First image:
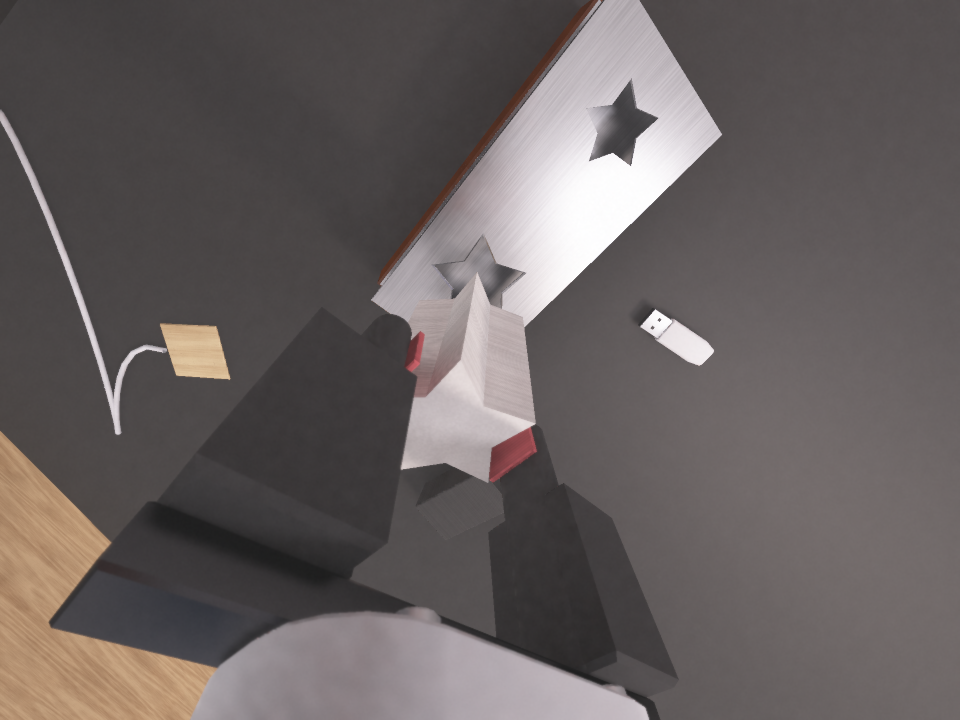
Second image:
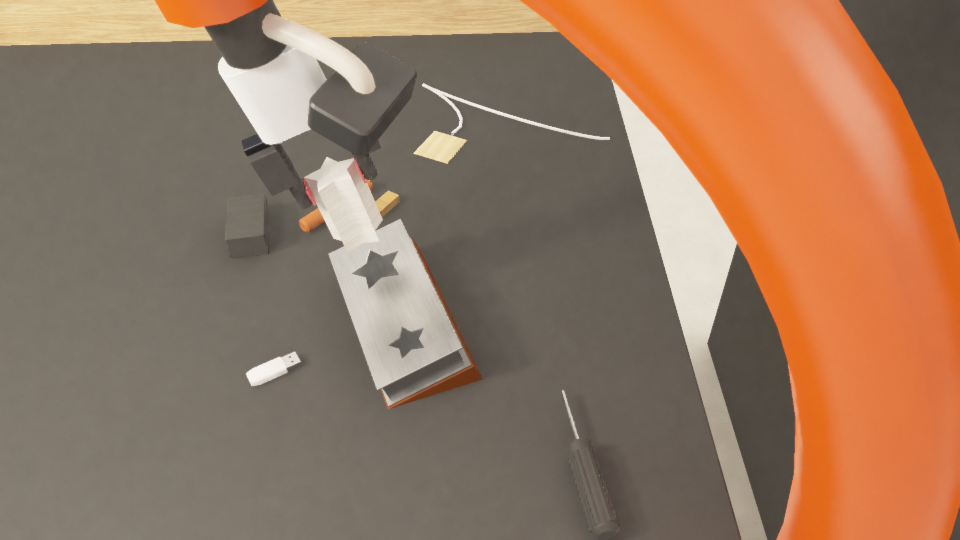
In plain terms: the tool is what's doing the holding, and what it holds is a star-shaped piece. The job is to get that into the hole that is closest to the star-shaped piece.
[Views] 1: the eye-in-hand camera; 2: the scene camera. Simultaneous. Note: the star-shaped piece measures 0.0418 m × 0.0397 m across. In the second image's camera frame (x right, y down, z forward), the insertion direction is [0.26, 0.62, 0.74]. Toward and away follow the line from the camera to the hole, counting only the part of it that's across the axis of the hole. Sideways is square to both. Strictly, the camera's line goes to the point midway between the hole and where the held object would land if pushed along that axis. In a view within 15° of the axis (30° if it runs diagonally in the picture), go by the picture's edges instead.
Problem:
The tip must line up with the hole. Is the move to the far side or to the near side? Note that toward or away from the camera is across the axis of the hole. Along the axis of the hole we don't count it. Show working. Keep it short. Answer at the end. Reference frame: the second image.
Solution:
The second image: tip at (359, 234), hole at (377, 267)
The first image: tip at (469, 323), hole at (478, 284)
Let g be the gap along the axis, d the offset away from the second image's camera, and s the offset to the right in the second image
s ≈ 1.3 mm
In the second image it looks 29.3 mm out along the axis: 0.71 g + 0.7 d = 29.3
In the first image it looks -6.1 mm across the axis (right is positive): -0.7 d - 0.71 s = -6.1
Solving: g = 34.0 mm, d = 7.4 mm
=> Near side
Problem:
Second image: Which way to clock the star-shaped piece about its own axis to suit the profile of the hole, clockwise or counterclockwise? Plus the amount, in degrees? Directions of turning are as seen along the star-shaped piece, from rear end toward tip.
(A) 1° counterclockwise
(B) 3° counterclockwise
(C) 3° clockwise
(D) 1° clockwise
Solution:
B
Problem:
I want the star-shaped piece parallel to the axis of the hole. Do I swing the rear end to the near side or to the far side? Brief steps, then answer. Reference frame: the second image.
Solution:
If it were straight, the star-shaped piece would be seen about 48° from end-on
It's seen about 53° from end-on
Its rear end leans 53 - 48 = 5° to the far side, so its tip points to the near side
=> Near side
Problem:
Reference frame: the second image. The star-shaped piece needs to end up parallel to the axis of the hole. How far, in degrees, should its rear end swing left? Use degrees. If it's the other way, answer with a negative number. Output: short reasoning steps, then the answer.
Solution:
Tip at (359, 234)
50 mm back along its center line: (337, 185)
If it were straight, that would be at (334, 190)
The difference has a component of 4.9 px right
At about 1.35 px/mm, that's 4.9 / 1.35 = 3.6 mm
Its rear end leans asin(3.6 / 50) = 4° that way, so its tip points left
=> 4
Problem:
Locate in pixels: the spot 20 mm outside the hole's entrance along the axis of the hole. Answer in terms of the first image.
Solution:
(480, 299)
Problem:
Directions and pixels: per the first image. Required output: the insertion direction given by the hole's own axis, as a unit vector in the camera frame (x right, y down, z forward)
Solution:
[-0.05, -0.51, 0.86]
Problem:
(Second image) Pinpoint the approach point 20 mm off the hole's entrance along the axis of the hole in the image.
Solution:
(368, 251)
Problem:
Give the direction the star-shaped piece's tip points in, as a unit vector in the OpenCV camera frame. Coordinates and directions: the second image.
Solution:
[0.23, 0.70, 0.68]
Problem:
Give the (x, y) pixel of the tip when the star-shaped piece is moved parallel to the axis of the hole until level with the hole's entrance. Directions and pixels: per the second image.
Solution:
(375, 260)
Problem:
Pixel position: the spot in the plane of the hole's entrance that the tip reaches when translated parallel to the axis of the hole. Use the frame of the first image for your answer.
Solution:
(467, 294)
